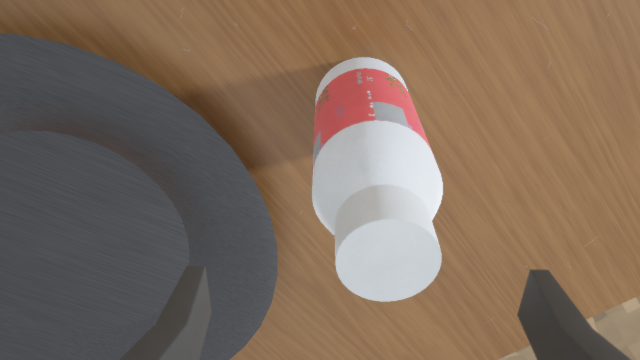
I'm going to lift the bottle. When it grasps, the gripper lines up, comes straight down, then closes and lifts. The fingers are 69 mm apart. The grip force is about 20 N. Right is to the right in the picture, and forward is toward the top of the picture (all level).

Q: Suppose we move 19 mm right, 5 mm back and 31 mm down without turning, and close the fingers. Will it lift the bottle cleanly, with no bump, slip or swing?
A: Yes

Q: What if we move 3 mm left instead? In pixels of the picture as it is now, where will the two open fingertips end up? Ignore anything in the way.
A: [194, 289] and [508, 293]
